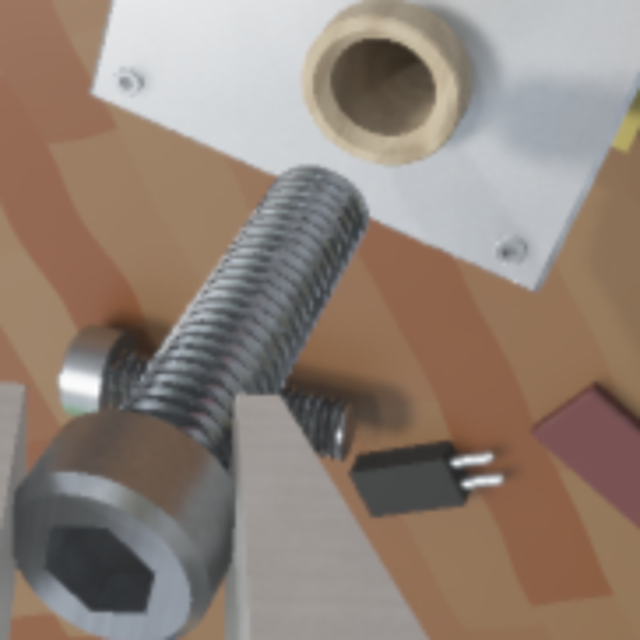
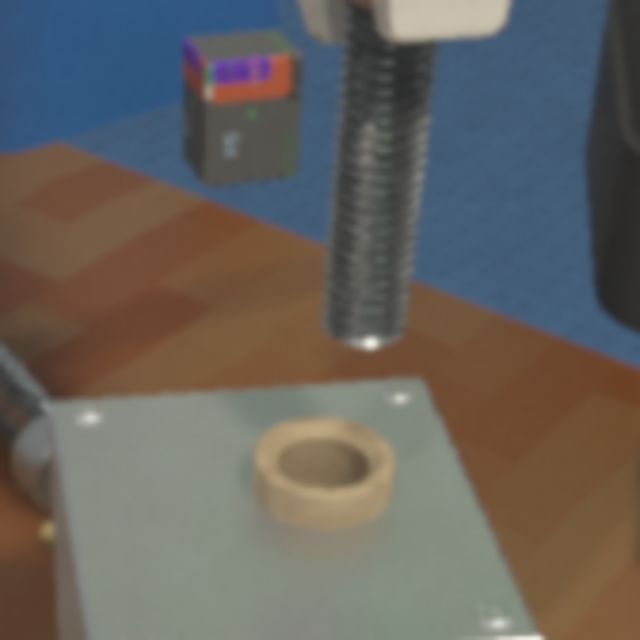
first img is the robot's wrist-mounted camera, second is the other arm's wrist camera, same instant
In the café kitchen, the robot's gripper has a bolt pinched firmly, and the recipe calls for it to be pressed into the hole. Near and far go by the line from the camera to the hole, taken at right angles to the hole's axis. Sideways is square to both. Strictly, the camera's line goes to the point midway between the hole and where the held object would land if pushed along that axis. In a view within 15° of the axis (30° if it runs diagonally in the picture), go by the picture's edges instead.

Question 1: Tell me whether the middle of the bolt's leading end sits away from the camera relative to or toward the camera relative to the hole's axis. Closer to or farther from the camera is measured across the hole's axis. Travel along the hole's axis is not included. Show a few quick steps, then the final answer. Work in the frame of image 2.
Image 2: tip at [362, 327], hole at [324, 454]
Image 1: tip at [319, 207], hole at [378, 93]
Let g be the gap along the axis, d the offset away from image 2's camera, and s the offset to the right in image 2
s ≈ 4.0 mm
In image 2 it looks 17.6 mm out along the axis: 0.82 g + 0.57 d - 0.01 s = 17.6
In image 1 it looks 1.5 mm across the axis (right is positive): 1.0 d - 0.06 s = 1.5
Solving: g = 20.3 mm, d = 1.7 mm
Final answer: Away
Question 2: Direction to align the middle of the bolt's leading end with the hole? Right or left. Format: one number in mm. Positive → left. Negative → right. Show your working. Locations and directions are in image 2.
Tip at [362, 327], hole at [324, 454]
Gap along the axis ≈ 20.2 mm
Pushed straight in, it lands at [352, 449]
Its miss has a component of 28.2 px right
Scale that way ≈ 7.03 px/mm
Offset = 28.2 / 7.03 = 4.0 mm
Final answer: 4.0
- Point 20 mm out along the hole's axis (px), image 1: [325, 174]
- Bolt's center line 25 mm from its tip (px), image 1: [238, 340]
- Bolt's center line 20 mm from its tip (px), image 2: [375, 192]
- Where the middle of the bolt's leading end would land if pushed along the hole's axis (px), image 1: [373, 124]
